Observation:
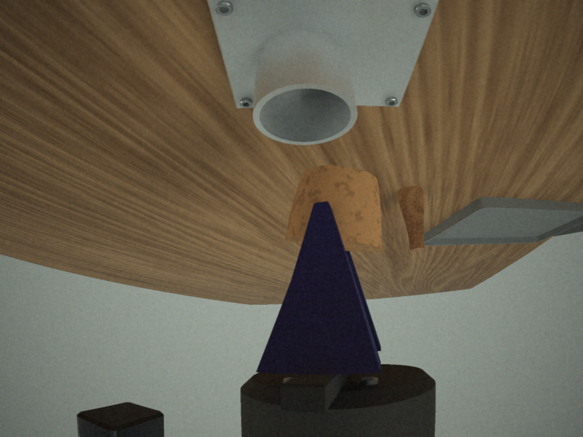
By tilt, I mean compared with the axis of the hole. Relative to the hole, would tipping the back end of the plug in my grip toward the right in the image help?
Yes
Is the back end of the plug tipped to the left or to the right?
left
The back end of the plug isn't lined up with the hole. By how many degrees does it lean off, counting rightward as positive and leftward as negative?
-9°
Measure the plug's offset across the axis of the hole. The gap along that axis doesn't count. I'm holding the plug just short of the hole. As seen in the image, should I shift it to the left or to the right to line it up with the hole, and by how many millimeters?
To the left, 11.0 mm
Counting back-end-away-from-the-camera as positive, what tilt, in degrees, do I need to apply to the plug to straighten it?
-8 degrees
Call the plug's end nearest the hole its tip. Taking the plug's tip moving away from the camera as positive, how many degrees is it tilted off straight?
-8°
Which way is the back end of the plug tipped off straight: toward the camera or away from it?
The back end is tipped away from the camera.
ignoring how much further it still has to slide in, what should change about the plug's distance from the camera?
make it closer
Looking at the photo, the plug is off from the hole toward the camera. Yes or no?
No
